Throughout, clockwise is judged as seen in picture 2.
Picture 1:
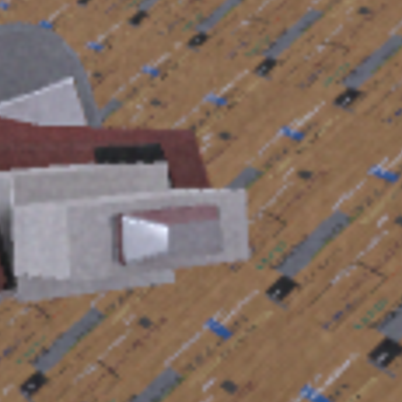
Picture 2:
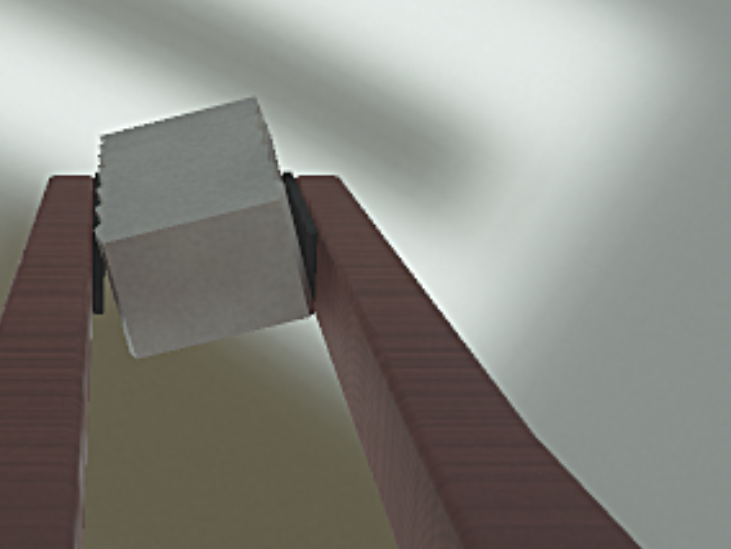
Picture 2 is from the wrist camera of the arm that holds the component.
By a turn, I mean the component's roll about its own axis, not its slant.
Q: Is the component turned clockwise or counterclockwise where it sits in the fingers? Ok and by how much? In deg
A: 15° counterclockwise
